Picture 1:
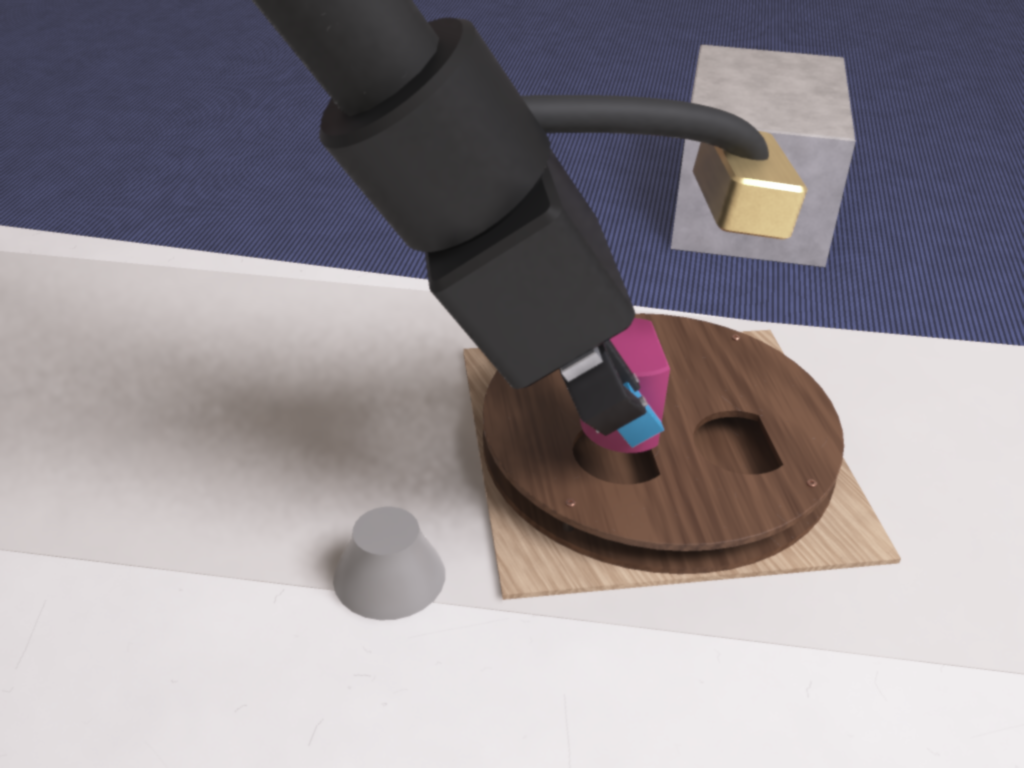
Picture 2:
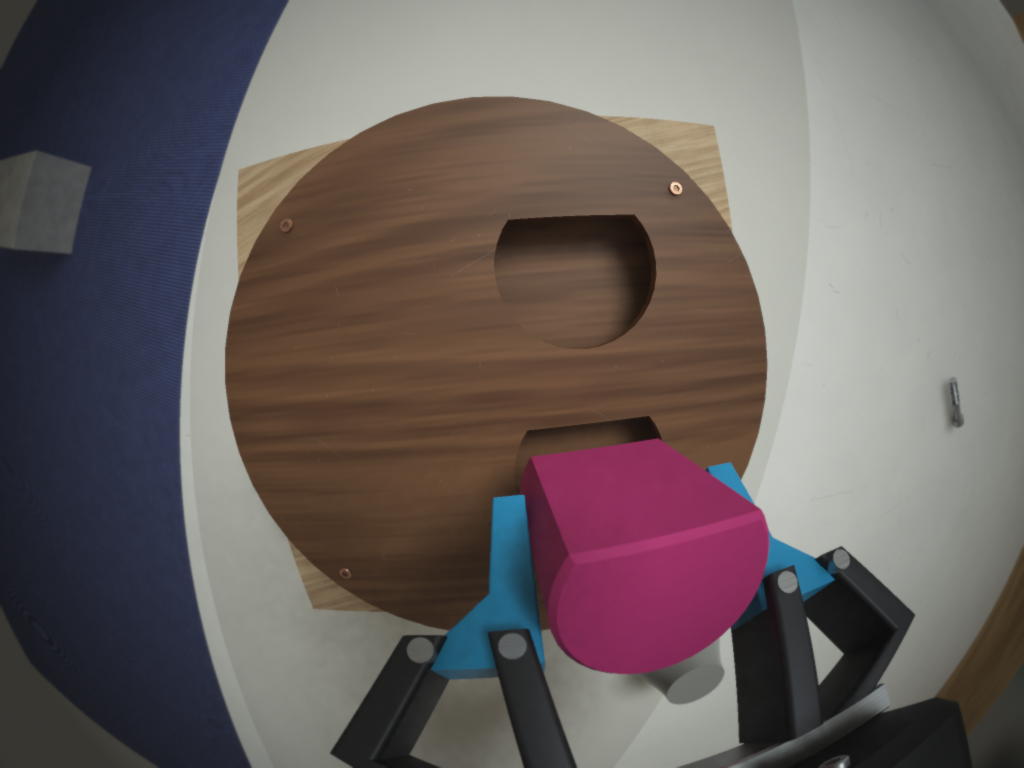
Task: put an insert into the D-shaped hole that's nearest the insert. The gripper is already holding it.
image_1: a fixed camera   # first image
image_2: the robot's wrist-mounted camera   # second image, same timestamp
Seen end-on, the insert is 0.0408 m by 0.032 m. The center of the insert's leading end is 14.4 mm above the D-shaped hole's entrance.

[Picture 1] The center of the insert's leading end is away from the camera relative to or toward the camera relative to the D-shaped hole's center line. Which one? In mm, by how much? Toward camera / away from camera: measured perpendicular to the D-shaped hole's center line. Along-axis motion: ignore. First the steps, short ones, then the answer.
Picture 1: leading end at (624, 424), D-shaped hole at (621, 450)
Picture 2: leading end at (597, 488), D-shaped hole at (592, 469)
Let g be the gap along the axis, d the offset away from picture 1's camera, and s the offset to the right in picture 1
s ≈ -0.1 mm
In picture 1 it looks 12.2 mm out along the axis: 0.75 g + 0.66 d = 12.2
In picture 2 it looks 4.9 mm out along the axis: 0.43 g - 0.64 d - 0.64 s = 4.9
Solving: g = 14.4 mm, d = 2.1 mm
Answer: Away, 2.1 mm
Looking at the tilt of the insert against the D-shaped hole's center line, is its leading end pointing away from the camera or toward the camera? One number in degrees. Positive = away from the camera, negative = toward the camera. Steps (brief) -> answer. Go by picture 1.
If it were straight, the insert would be seen about 50° from end-on
It's seen about 48° from end-on
Its rear end leans 50 - 48 = 2° toward the camera, so its leading end points away from the camera
Answer: 2
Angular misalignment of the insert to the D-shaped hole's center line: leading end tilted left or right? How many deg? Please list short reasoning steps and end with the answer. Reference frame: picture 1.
Leading end at (624, 424)
30 mm back along its center line: (630, 373)
If it were straight, that would be at (630, 372)
The difference has a component of 0.8 px right
At about 2.28 px/mm, that's 0.8 / 2.28 = 0.4 mm
Its rear end leans asin(0.4 / 30) = 1° that way, so its leading end points left
Answer: Left, 1 degree
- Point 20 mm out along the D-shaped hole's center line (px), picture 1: (625, 417)
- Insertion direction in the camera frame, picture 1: [-0.02, 0.79, 0.62]
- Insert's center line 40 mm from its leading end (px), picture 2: (658, 575)
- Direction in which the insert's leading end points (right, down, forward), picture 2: [-0.09, -0.14, 0.99]
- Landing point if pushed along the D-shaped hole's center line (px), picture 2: (585, 468)
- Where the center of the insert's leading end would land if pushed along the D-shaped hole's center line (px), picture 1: (621, 447)
